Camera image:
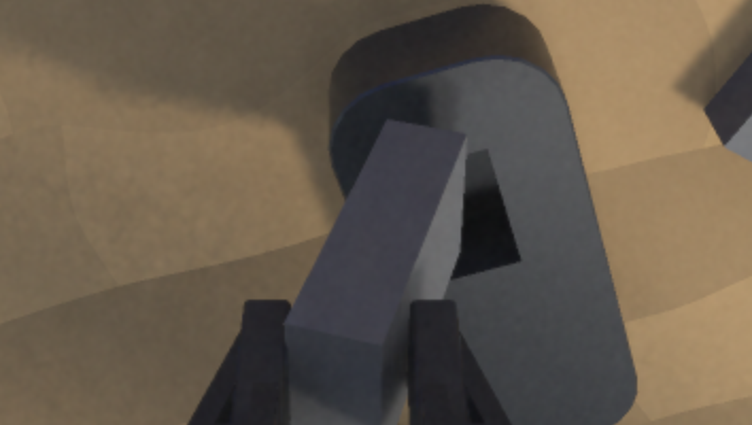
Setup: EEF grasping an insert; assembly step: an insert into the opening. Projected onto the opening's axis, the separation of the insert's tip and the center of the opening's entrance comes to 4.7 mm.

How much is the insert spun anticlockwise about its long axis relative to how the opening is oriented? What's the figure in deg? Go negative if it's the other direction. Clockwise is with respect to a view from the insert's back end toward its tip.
-18
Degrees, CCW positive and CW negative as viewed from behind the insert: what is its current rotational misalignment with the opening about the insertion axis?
-18°
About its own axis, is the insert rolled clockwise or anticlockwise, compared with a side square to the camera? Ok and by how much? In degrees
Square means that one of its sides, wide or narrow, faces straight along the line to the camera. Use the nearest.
16° anticlockwise
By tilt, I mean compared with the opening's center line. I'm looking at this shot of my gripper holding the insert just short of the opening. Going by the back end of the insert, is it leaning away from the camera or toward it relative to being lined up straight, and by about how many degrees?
Away from the camera, 2°
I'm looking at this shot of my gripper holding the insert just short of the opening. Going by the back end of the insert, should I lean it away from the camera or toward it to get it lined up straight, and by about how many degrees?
Toward the camera, 2°
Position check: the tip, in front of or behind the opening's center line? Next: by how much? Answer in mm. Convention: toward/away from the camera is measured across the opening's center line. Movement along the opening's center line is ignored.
9 mm in front
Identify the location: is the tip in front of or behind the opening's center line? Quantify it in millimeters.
9 mm in front
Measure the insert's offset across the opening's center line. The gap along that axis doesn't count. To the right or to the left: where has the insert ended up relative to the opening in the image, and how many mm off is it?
To the left, 5 mm
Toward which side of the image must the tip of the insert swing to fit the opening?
Left
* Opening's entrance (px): [467, 216]
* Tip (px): [424, 187]
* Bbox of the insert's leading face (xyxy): [385, 119, 467, 251]
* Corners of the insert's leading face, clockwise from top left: [387, 119], [467, 133], [459, 251], [385, 235]
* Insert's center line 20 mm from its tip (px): [379, 294]
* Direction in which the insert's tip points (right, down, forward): [0.30, -0.57, 0.77]
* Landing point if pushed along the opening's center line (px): [422, 167]
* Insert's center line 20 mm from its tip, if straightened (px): [437, 287]
